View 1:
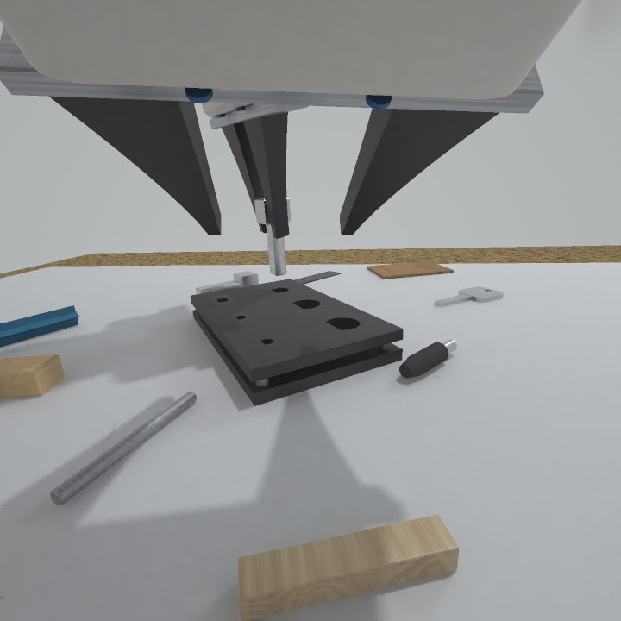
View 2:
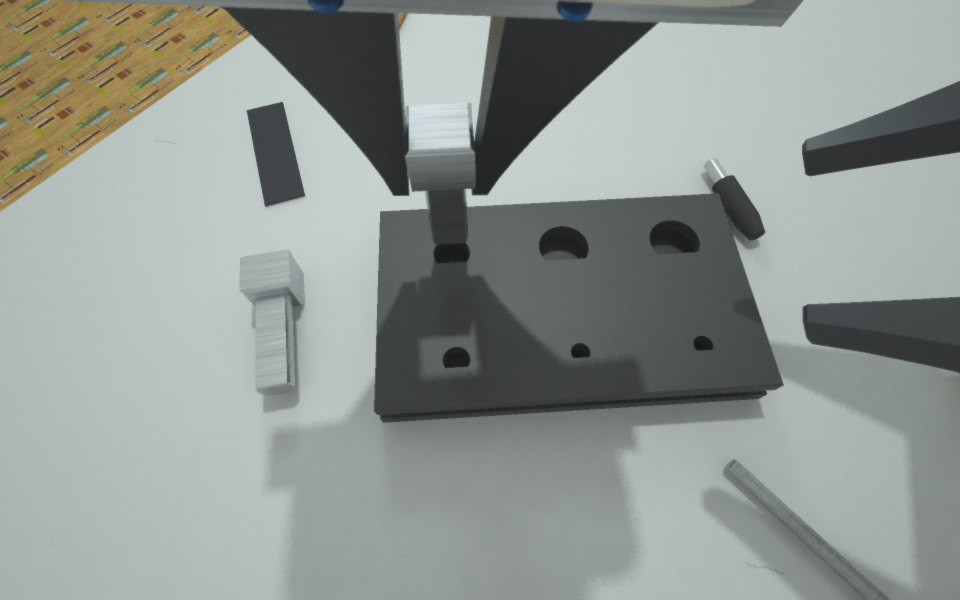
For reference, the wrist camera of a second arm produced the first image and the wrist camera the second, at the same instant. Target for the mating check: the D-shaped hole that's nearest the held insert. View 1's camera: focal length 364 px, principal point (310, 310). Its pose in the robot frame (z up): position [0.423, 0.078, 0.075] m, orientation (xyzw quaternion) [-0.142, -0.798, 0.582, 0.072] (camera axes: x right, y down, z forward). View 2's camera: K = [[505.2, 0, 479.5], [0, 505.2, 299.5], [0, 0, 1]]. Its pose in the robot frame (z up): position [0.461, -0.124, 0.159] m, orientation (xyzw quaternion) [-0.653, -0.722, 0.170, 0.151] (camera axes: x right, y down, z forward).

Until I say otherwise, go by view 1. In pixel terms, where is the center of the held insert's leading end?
(277, 273)
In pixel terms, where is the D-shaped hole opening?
(279, 290)
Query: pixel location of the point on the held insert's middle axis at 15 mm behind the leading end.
(275, 250)
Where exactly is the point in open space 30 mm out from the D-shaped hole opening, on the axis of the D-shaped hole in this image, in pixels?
(275, 242)
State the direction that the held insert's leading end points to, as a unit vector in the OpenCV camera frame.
[0.05, 0.95, 0.31]
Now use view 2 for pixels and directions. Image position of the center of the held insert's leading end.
(450, 235)
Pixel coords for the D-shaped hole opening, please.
(451, 253)
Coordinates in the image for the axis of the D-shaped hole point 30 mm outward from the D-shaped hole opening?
(445, 196)
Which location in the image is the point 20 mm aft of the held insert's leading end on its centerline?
(446, 195)
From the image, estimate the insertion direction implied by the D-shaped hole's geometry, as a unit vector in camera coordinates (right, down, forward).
[0.00, 0.44, 0.90]
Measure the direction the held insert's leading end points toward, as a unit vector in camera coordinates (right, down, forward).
[0.00, 0.44, 0.90]
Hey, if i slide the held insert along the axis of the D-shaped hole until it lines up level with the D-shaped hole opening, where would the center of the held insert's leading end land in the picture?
(451, 253)
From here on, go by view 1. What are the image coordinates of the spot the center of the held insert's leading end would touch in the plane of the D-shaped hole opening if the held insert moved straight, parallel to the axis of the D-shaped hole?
(279, 290)
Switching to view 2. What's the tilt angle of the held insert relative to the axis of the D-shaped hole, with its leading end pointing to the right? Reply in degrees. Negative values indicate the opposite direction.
0
